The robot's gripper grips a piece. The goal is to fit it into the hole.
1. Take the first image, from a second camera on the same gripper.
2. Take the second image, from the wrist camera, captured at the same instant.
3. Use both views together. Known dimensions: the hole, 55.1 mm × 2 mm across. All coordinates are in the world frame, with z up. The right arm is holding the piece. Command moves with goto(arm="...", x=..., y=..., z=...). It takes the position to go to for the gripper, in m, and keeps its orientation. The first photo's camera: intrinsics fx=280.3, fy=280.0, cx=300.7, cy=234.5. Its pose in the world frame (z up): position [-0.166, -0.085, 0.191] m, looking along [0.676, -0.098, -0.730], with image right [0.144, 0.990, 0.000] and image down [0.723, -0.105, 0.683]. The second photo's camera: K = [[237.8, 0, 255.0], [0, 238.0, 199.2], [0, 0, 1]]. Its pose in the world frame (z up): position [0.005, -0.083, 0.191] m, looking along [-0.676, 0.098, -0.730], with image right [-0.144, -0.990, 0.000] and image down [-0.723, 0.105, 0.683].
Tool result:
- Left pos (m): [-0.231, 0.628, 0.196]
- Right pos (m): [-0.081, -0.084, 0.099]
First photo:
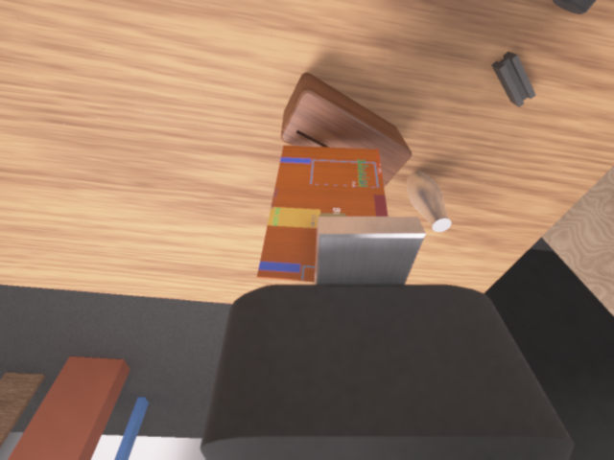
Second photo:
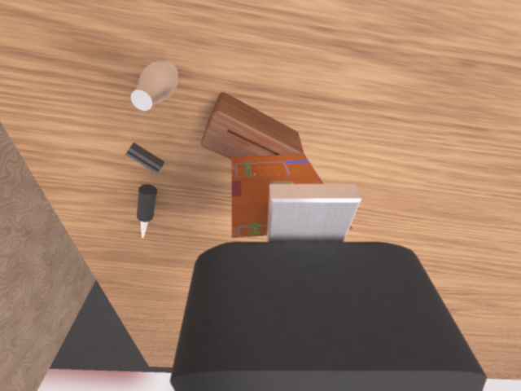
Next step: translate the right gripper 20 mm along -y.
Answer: goto(arm="right", x=-0.081, y=-0.104, z=0.099)
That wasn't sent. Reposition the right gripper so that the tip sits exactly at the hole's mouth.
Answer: goto(arm="right", x=-0.075, y=-0.080, z=0.095)
